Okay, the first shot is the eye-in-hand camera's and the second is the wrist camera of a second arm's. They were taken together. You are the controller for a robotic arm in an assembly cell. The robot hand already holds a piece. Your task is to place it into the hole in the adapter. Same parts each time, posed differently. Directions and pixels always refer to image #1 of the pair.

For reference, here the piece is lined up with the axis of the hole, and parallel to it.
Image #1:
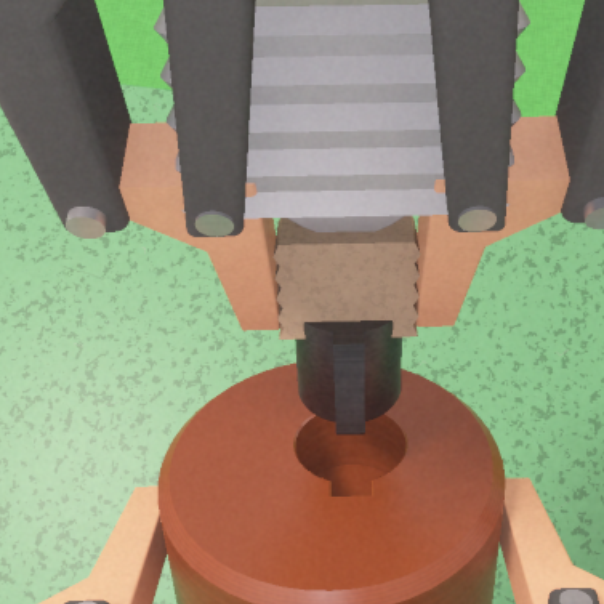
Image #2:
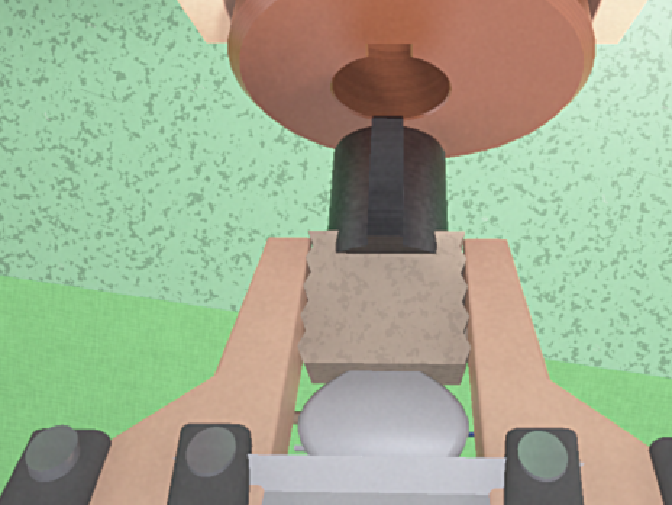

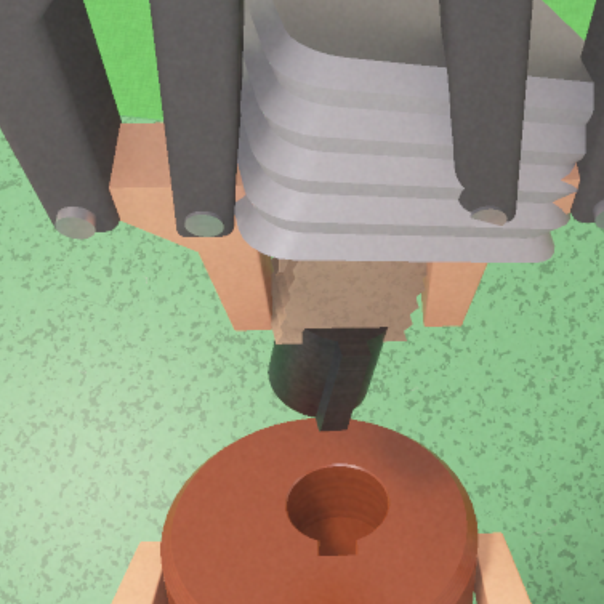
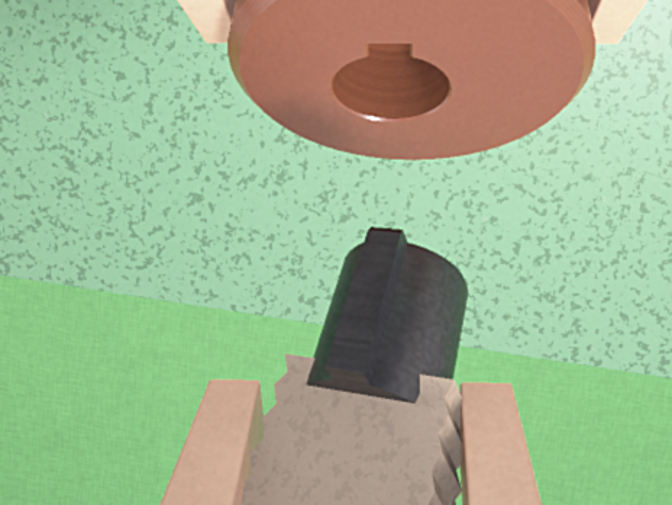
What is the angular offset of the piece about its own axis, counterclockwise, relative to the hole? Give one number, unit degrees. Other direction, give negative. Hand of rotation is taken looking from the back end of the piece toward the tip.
14.4
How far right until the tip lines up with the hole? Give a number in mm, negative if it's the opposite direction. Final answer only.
2.7
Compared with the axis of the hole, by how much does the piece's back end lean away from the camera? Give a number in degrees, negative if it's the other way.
-8.7
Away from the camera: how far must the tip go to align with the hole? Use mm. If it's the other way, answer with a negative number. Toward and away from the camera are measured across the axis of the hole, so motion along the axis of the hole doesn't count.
1.5
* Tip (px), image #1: (317, 380)
